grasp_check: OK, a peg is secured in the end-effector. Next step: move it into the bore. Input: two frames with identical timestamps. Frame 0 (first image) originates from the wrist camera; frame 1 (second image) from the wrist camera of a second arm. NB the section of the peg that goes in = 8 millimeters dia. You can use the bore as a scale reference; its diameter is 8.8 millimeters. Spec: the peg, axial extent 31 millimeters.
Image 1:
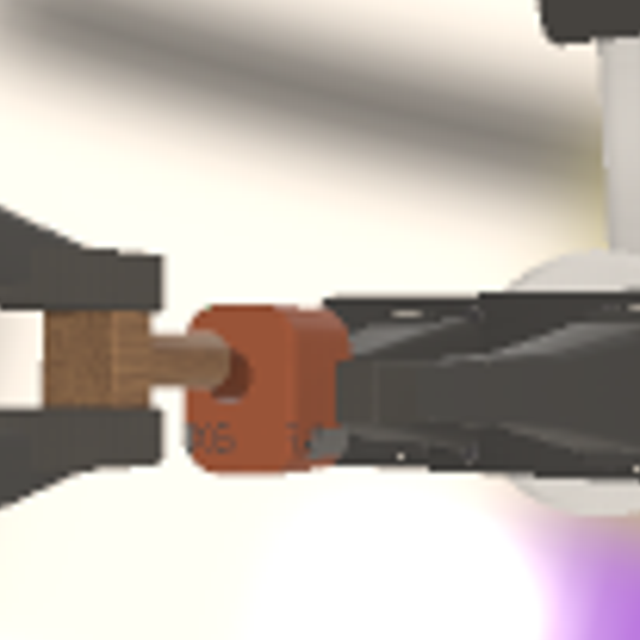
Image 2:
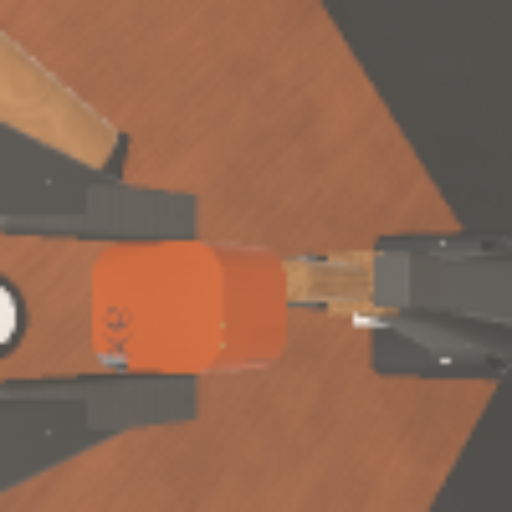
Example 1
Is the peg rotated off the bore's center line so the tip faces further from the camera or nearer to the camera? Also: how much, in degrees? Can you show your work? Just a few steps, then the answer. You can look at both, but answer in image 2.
Tip at x=292, y=280
20 mm back along its center line: x=346, y=282
If it were straight, that would be at x=346, y=282
The difference has a component of 0.0 px nearer to the camera
At about 4.46 px/mm, that's 0.0 / 4.46 = 0.0 mm
Its rear end leans asin(0.0 / 20) = 0° that way
So: 0 degrees
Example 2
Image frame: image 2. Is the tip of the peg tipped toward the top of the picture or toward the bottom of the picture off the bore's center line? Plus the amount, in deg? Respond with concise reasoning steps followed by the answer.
Tip at x=292, y=280
20 mm back along its center line: x=346, y=282
If it were straight, that would be at x=346, y=282
The difference has a component of 0.0 px toward the top of the picture
At about 5.08 px/mm, that's 0.0 / 5.08 = 0.0 mm
Its rear end leans asin(0.0 / 20) = 0° that way
So: 0 degrees
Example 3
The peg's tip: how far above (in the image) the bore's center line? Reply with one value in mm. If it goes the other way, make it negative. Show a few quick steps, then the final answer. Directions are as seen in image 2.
Tip at x=292, y=280, bore at x=233, y=314
Gap along the axis ≈ 15.1 mm
Pushed straight in, it lands at x=245, y=279
Its miss has a component of 35.2 px toward the top of the picture
Scale that way ≈ 5.8 px/mm
Offset = 35.2 / 5.8 = 6.1 mm
So: 6.1
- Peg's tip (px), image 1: x=208, y=360
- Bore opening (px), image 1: x=228, y=376
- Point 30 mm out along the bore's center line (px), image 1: x=114, y=377
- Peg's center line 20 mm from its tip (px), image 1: x=128, y=359
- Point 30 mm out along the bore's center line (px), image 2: x=322, y=313
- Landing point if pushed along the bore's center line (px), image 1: x=261, y=361
